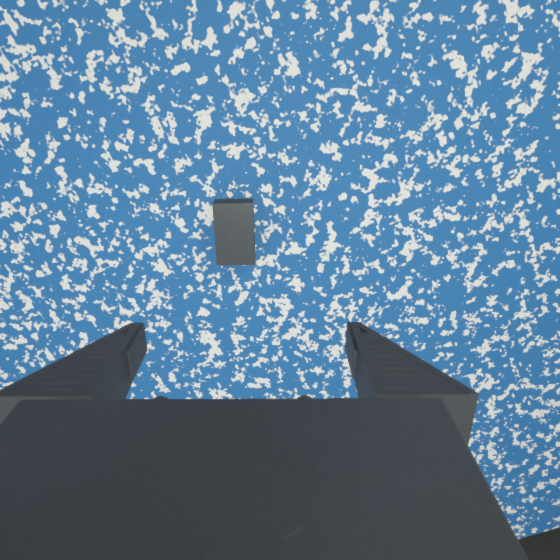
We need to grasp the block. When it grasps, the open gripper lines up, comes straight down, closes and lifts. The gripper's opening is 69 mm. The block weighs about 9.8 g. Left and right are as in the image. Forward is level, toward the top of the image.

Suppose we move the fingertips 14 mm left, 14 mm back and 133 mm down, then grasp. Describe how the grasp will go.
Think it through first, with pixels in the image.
Open fingertips: (180, 248) and (291, 248)
Their height above the table: 3 mm
Way in: clear.
The fingers overlap it by 9 mm from their tips.
Width at the pads: 23 mm
Once gripped, the pads press on it head-on.
Weight: about 9.8 g
Center of mass: (234, 232), 11 mm horizontally from the middle of where it's gripped
The pads can hold that.
Answer: It's held firmly, and lifts cleanly.

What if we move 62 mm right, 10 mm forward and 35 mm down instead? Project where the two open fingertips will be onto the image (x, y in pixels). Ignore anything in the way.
(317, 270) and (486, 270)

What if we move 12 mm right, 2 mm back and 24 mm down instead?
(193, 308) and (367, 308)
